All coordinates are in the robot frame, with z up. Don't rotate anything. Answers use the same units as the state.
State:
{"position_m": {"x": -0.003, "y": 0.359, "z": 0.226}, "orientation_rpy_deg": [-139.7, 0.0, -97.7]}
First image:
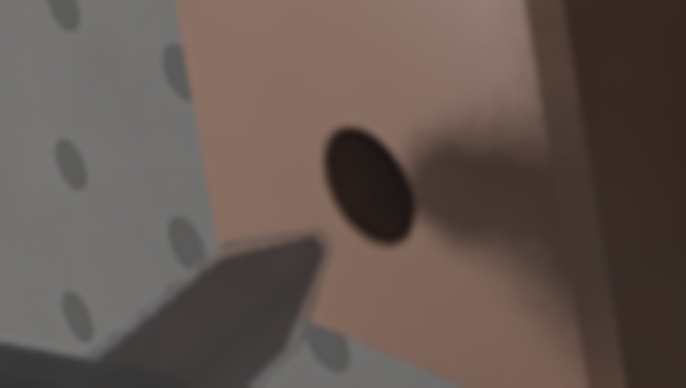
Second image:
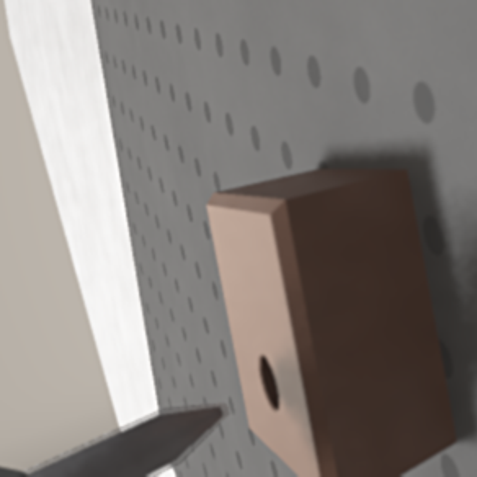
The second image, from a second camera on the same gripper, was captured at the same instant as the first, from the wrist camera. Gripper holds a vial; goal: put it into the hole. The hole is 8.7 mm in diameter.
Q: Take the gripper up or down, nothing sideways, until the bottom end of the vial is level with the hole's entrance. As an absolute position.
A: {"x": -0.003, "y": 0.359, "z": 0.220}

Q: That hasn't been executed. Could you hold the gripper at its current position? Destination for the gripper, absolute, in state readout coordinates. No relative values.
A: {"x": -0.003, "y": 0.359, "z": 0.226}

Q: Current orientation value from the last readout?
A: [-139.7, 0.0, -97.7]
